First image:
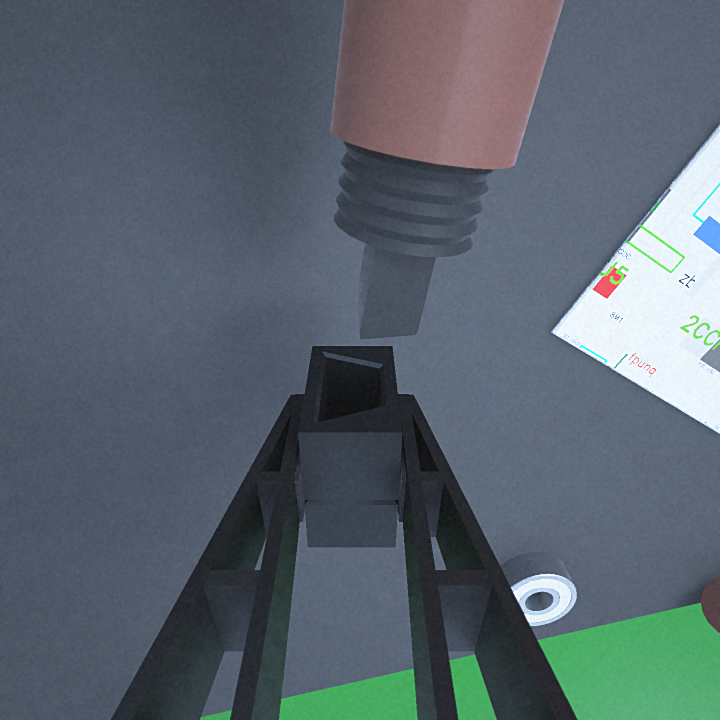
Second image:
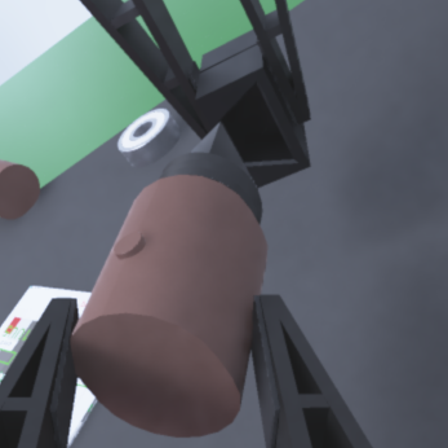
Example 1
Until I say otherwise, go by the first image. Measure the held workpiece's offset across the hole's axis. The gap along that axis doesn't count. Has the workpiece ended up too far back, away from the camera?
No
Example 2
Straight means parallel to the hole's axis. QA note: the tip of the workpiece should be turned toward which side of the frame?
Right
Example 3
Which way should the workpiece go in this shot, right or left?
It should go left.
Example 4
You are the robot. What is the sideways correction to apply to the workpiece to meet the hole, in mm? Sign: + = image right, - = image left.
-6 mm
